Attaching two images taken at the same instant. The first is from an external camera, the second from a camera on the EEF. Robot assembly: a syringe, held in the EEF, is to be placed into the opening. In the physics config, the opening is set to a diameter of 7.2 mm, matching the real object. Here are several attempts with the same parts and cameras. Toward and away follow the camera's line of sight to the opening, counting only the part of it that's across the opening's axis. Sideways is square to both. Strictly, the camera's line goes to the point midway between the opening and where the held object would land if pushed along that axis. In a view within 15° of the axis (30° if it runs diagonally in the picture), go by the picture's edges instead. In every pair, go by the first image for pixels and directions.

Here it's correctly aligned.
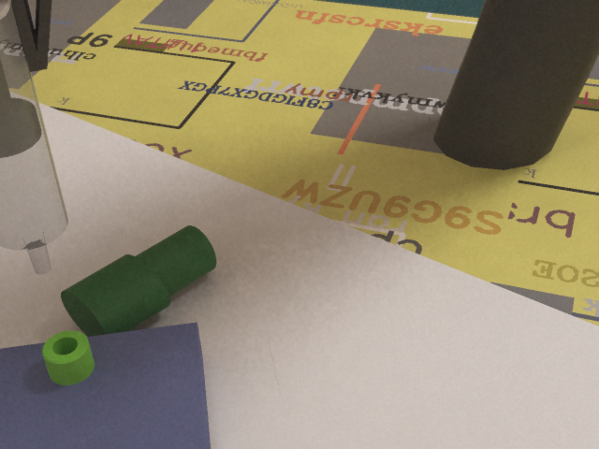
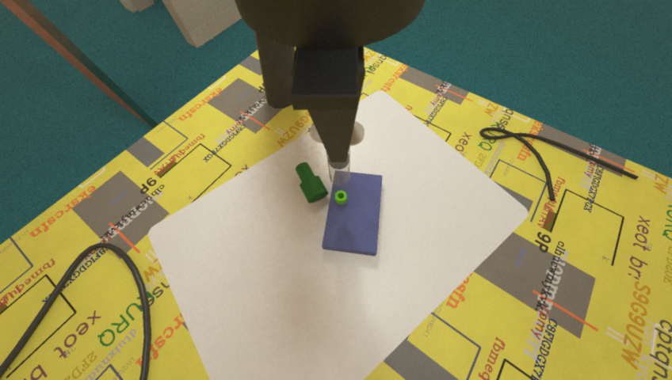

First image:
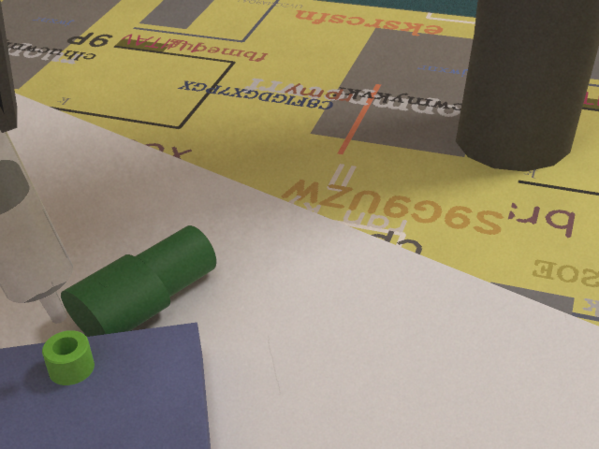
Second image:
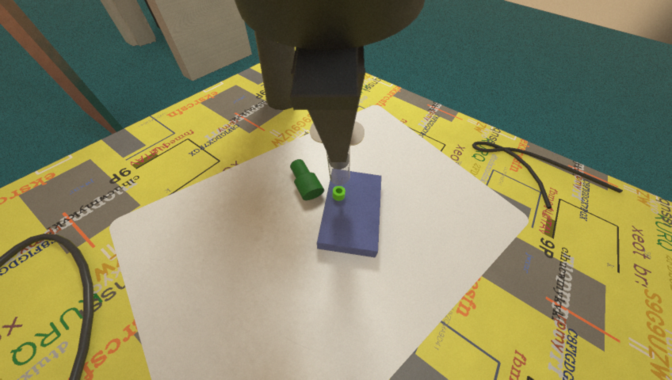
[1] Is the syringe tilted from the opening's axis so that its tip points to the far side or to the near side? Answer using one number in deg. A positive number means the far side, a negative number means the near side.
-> -6
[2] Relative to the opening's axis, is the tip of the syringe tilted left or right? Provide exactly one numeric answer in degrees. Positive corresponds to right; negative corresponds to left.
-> 9
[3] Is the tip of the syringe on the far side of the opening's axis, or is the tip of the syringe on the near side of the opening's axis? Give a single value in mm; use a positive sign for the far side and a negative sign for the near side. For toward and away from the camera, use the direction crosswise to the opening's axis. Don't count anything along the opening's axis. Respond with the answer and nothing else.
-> -1
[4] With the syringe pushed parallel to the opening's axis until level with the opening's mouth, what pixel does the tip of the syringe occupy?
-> (67, 346)

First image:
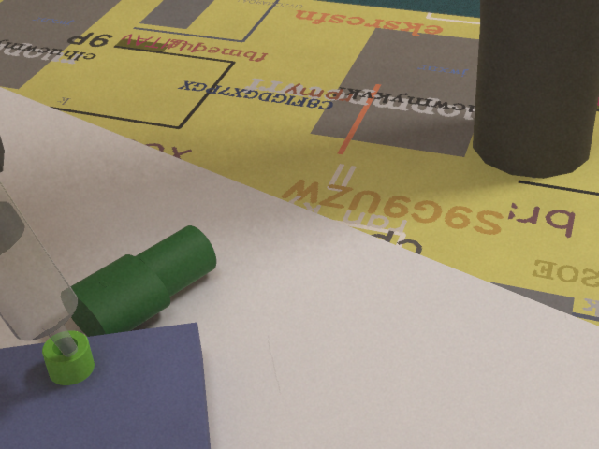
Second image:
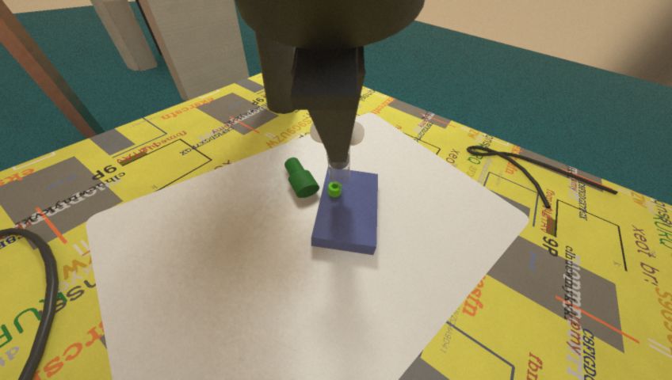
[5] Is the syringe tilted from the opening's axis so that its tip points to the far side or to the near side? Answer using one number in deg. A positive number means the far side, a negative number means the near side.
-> -8
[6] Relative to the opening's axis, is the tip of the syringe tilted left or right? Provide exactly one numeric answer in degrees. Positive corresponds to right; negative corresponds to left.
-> 15
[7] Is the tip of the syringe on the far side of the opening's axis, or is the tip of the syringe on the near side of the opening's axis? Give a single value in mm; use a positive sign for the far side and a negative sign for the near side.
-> -5
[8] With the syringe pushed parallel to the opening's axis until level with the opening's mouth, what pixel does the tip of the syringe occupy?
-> (72, 357)

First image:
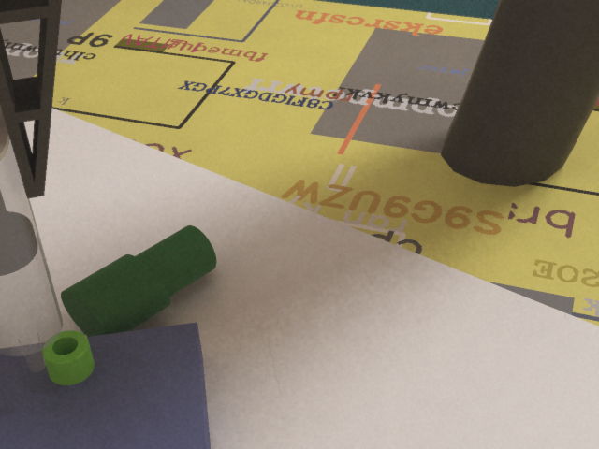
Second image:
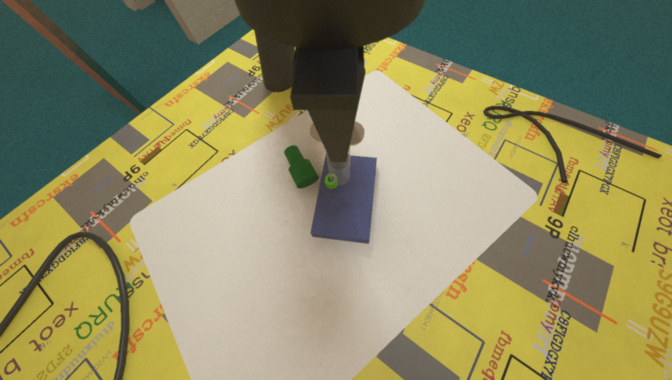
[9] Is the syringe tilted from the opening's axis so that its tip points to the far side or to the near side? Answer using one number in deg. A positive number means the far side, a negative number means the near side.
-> 2
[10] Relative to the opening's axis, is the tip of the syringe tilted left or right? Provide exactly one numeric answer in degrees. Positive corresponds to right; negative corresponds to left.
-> 0
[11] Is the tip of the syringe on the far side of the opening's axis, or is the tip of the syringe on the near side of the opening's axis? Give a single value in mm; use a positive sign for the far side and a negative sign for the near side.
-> -9
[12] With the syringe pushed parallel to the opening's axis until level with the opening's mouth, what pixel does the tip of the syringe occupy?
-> (40, 375)

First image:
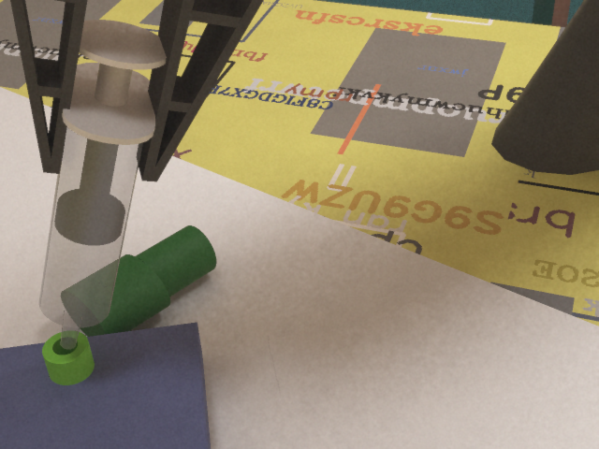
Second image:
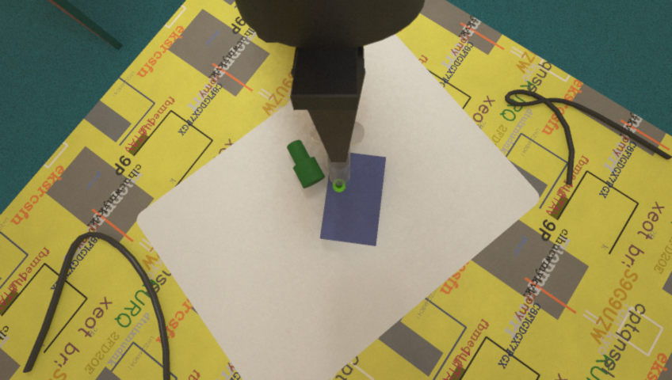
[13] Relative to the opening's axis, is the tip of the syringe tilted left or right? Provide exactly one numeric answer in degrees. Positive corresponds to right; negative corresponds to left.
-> -18
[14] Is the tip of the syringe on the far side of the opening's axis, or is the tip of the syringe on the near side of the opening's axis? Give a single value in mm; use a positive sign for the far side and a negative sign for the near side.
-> -1
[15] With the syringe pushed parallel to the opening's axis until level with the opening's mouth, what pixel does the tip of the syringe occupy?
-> (69, 347)

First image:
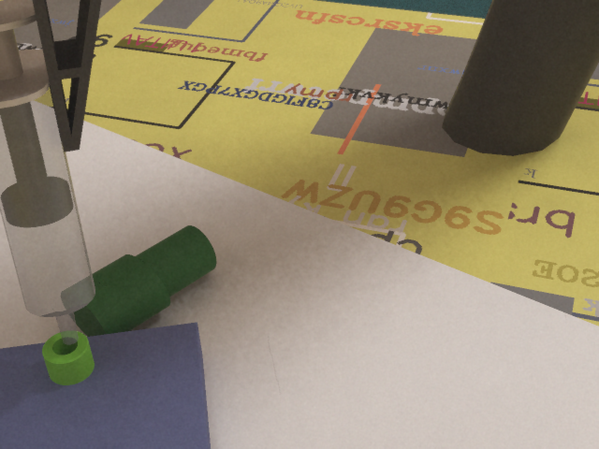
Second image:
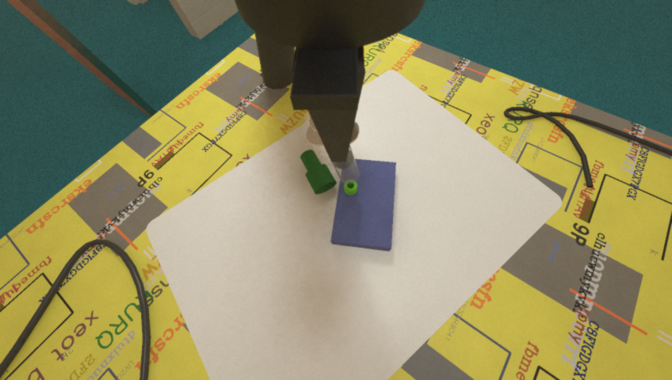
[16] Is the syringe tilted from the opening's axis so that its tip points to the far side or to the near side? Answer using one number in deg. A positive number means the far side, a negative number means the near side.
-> -9
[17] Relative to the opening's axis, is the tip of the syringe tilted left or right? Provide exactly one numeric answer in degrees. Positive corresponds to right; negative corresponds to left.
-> -2
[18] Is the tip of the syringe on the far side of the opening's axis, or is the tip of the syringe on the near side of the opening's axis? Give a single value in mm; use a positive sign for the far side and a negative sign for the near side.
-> -2
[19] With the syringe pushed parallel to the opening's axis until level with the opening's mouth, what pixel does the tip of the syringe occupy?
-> (72, 348)
